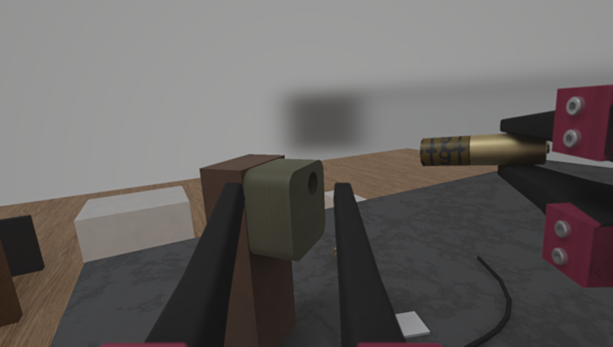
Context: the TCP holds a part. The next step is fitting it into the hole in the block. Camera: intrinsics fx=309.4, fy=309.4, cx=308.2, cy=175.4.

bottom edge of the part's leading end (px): (422, 166)
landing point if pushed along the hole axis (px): (307, 150)
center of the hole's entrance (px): (313, 183)

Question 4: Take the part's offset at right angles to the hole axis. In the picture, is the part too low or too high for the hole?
It's too high in the picture.

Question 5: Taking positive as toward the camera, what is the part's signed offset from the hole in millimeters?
+11 mm

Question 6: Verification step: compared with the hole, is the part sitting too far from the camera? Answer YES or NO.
NO

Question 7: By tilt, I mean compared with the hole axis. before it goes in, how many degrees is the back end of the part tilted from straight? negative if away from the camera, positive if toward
+9°
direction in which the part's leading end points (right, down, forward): [-0.84, 0.00, 0.54]
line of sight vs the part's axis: 77 deg
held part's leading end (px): (422, 152)

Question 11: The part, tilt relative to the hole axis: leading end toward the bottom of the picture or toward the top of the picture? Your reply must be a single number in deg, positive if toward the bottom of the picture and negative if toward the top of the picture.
+3

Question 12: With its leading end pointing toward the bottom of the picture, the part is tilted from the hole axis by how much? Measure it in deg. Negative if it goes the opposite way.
+3
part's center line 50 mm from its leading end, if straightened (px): (542, 154)
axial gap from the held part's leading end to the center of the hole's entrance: 65 mm
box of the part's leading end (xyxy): [419, 138, 425, 166]
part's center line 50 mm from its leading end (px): (545, 147)
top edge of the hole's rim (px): (313, 171)
